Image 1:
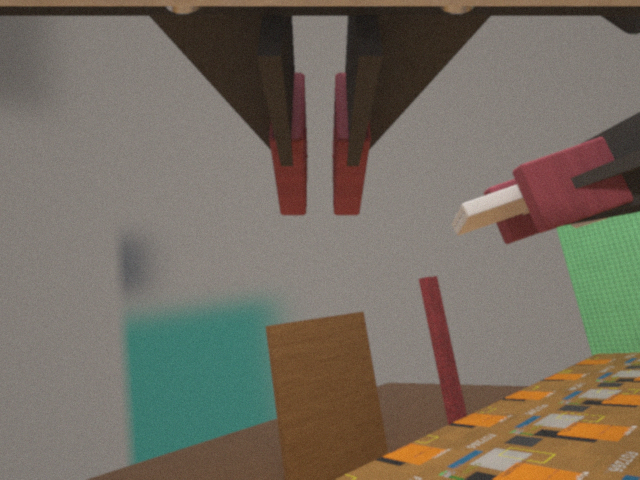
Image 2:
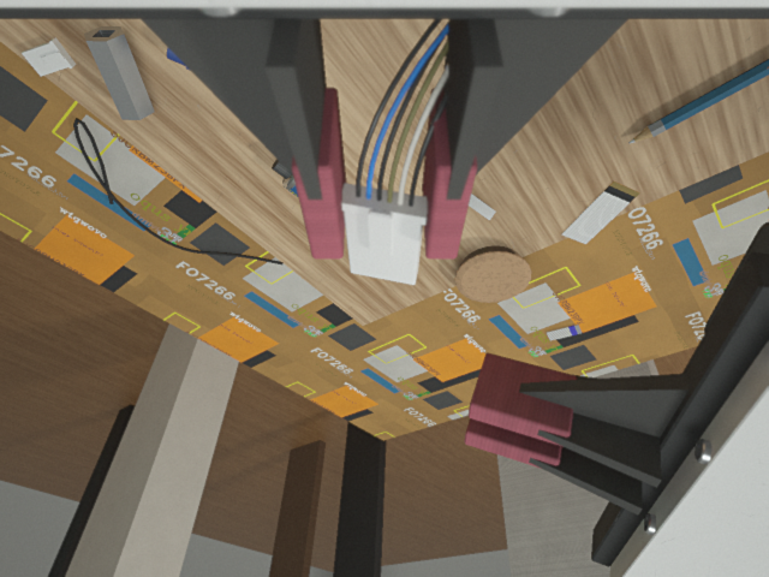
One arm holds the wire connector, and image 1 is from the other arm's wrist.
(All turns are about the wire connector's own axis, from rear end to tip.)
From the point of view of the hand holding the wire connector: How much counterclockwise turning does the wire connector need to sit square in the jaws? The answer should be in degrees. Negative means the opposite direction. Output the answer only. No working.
12.8
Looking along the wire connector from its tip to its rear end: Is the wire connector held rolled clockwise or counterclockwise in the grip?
Counterclockwise
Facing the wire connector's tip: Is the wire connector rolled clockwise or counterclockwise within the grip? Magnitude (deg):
Counterclockwise, 12.8°
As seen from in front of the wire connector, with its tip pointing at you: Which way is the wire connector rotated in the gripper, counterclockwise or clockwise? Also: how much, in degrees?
Counterclockwise, 12.8°
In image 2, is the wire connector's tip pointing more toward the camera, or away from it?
Away
